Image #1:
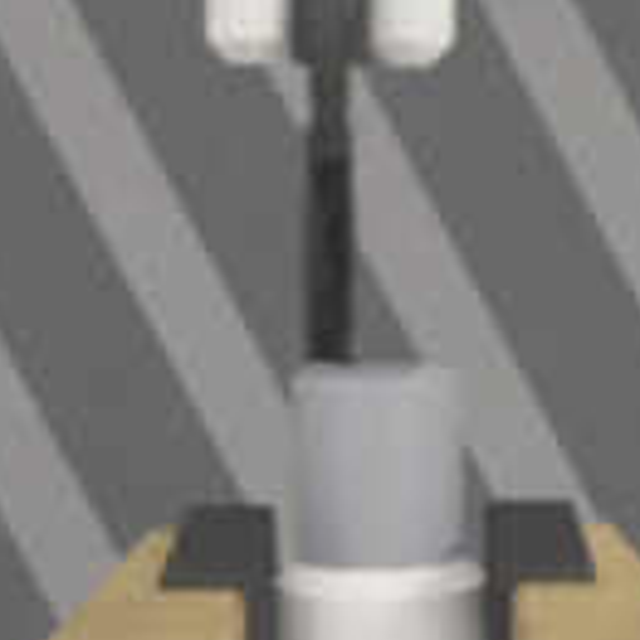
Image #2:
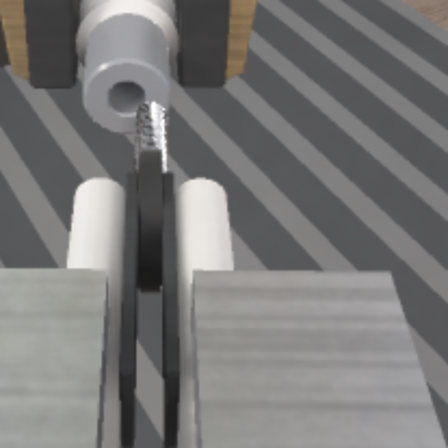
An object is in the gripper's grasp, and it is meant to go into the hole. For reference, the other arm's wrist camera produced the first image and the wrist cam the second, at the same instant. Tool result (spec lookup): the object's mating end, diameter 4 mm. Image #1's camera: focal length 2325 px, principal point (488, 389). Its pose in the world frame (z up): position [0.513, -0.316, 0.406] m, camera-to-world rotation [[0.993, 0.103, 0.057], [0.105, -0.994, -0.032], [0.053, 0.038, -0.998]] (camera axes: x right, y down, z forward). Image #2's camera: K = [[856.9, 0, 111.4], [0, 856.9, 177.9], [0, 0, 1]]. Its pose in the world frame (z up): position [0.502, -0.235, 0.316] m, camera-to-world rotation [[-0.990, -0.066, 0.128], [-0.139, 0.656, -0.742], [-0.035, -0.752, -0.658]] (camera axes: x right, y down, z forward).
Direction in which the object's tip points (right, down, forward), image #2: [0.04, -0.59, 0.81]
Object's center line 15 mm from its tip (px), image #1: (330, 139)
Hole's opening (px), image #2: (127, 99)
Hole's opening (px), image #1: (375, 372)
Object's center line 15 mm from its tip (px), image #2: (150, 186)
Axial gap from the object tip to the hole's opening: 0.3 mm
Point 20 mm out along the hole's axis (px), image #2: (126, 201)
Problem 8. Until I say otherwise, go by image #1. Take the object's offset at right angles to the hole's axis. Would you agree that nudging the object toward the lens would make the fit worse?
No
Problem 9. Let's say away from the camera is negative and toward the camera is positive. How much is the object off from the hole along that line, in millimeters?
-2.2 mm
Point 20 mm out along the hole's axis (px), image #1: (369, 65)
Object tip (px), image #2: (151, 115)
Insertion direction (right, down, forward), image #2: [0.02, -0.61, 0.79]
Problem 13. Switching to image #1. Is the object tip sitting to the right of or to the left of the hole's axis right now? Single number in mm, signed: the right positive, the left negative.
-3.0
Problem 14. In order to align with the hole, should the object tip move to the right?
Yes
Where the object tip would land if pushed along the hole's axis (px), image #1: (330, 370)
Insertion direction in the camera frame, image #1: [0.02, 0.99, 0.11]
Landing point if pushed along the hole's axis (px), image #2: (151, 113)
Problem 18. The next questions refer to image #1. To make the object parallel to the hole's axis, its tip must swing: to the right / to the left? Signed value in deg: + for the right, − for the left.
+1
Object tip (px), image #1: (330, 366)
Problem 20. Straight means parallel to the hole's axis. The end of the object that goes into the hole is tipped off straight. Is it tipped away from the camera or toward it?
away
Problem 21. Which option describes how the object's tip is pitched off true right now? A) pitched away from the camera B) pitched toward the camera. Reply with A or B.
A
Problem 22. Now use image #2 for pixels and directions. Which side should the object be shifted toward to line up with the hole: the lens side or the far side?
the lens side
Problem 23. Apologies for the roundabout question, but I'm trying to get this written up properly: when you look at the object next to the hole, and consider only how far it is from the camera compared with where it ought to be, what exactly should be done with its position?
Move it closer to the camera
